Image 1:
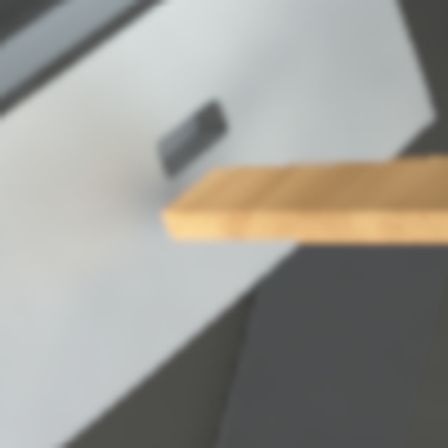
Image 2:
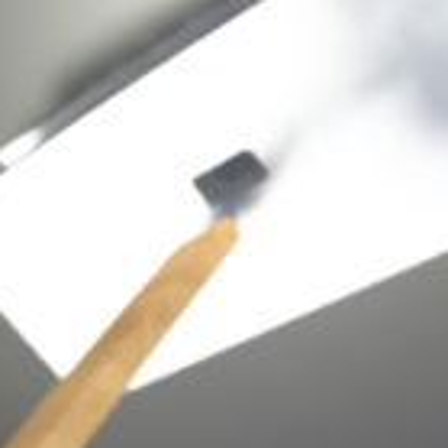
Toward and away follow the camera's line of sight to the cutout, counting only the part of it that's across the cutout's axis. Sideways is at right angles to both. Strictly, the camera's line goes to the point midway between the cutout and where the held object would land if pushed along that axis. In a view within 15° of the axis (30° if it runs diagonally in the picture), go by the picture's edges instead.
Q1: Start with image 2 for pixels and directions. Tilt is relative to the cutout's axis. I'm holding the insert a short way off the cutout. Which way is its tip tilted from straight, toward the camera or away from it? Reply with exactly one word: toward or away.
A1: away
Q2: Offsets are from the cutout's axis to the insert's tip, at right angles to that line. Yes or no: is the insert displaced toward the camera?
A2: No
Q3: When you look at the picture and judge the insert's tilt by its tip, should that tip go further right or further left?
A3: The tip should go further left.
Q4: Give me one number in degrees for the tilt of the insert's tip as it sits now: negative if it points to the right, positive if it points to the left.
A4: -5°
